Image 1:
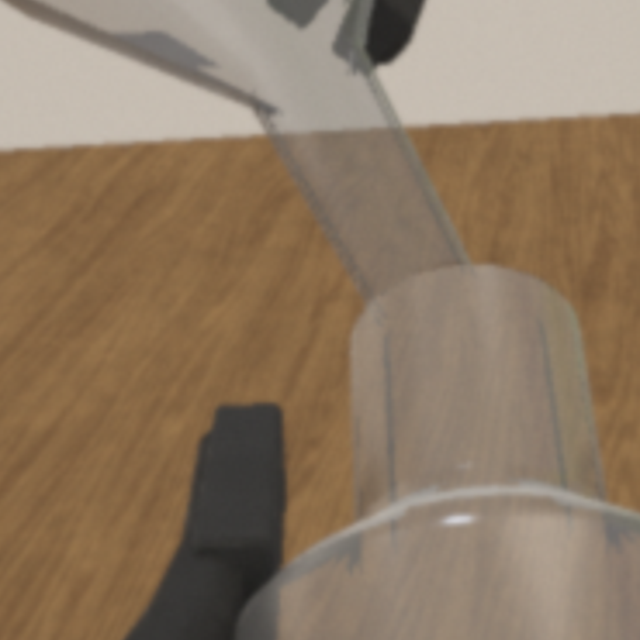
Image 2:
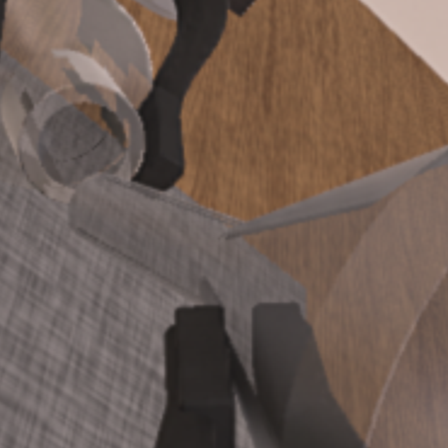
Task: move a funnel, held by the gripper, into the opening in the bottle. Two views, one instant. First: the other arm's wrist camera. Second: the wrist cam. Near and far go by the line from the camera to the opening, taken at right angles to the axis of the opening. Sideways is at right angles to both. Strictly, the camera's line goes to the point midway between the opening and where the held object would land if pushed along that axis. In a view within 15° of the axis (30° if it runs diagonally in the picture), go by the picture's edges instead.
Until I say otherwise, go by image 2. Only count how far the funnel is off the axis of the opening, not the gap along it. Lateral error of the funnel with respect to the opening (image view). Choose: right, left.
Left

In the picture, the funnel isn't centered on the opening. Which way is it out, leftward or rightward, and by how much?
Leftward, 3.0 mm

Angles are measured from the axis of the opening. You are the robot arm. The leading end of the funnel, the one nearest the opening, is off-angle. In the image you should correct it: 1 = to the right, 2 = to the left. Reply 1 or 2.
1

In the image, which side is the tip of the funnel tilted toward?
Left

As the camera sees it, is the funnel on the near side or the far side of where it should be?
the far side

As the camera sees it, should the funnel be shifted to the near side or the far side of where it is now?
the near side

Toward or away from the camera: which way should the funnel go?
Toward the camera

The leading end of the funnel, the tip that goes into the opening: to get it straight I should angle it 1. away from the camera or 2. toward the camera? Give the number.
1

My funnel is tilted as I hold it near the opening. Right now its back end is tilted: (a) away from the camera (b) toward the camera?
a

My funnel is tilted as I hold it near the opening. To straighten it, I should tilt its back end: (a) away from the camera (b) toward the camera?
b
